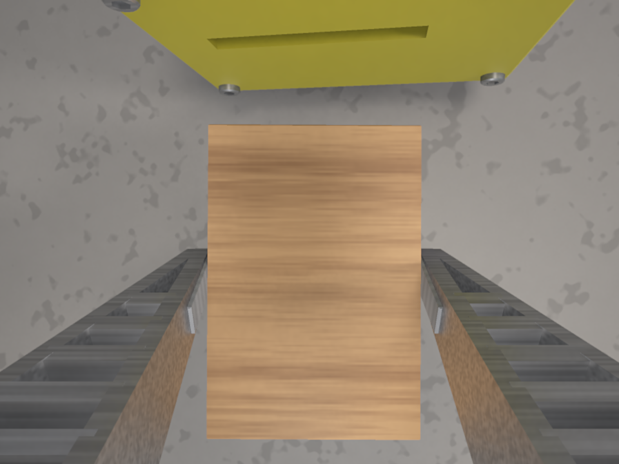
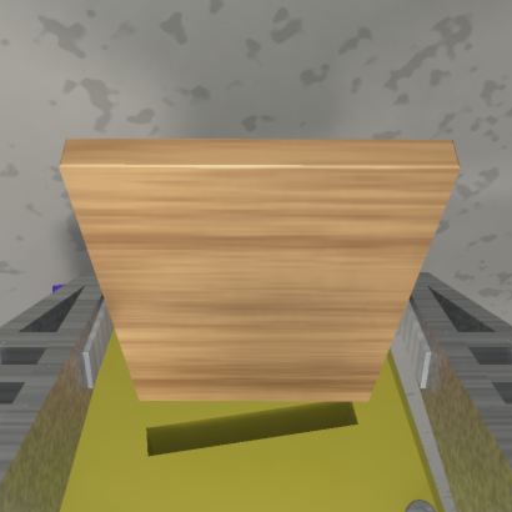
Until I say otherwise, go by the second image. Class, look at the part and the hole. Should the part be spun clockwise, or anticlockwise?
anticlockwise

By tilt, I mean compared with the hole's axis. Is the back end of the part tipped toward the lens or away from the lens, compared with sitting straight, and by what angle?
Toward the lens, 2°

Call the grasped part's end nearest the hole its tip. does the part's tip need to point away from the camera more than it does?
no
